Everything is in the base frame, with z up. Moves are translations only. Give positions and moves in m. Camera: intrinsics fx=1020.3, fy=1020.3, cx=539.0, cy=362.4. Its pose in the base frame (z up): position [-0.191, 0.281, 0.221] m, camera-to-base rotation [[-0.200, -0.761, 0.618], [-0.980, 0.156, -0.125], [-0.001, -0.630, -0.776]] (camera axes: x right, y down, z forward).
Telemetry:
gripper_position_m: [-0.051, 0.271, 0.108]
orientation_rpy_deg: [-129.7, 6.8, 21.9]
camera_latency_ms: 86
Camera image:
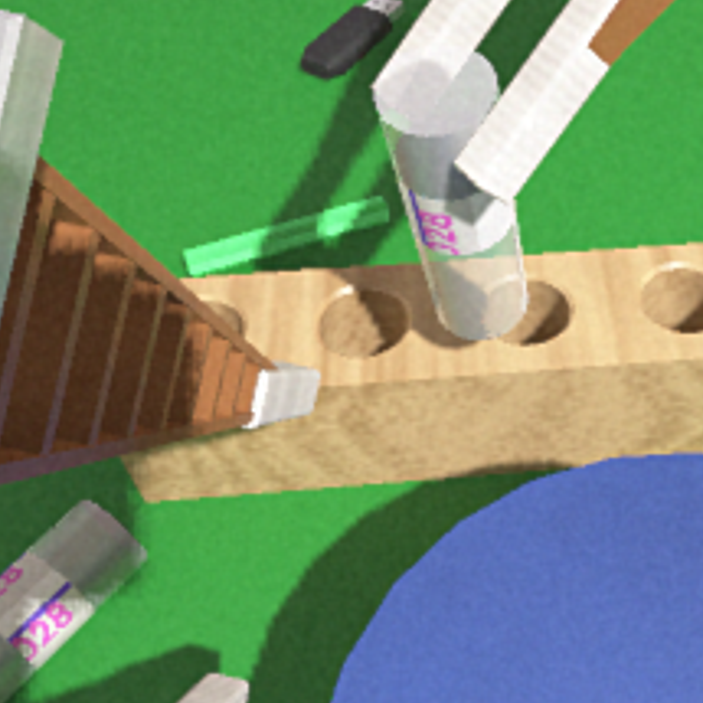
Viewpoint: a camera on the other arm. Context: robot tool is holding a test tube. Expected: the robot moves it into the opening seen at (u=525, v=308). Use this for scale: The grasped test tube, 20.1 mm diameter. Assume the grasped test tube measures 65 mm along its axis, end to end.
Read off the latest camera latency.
86 ms
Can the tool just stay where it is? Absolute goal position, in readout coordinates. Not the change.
[-0.051, 0.271, 0.108]
